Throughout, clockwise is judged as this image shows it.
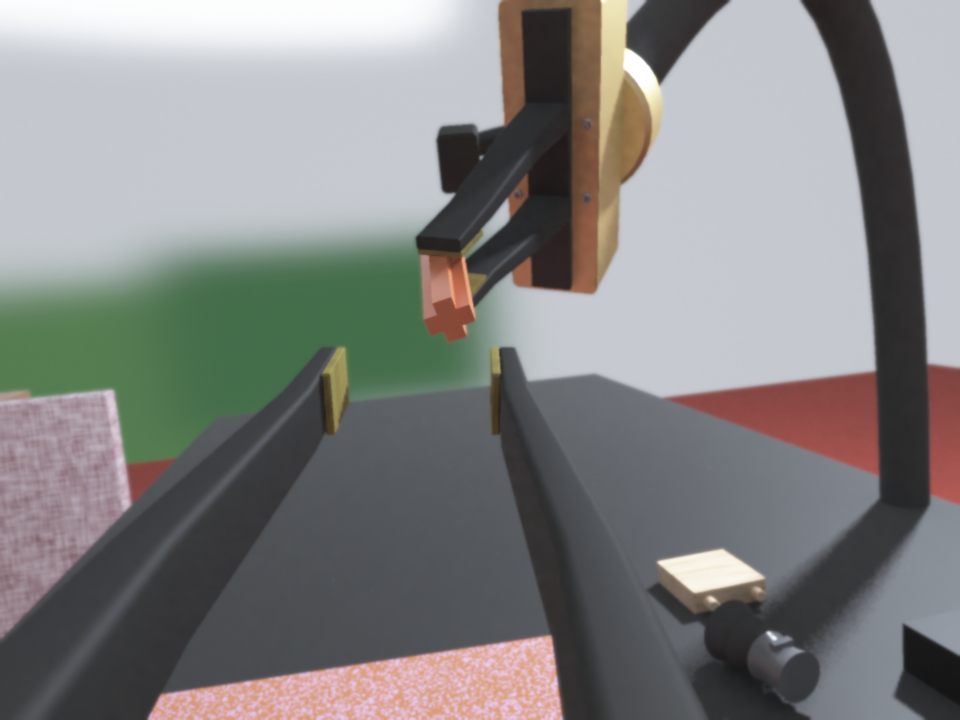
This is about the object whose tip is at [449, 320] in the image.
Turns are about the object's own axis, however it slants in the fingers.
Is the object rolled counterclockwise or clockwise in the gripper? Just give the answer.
counterclockwise

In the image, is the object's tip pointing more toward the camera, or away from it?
toward

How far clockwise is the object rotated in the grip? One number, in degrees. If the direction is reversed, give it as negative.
-14
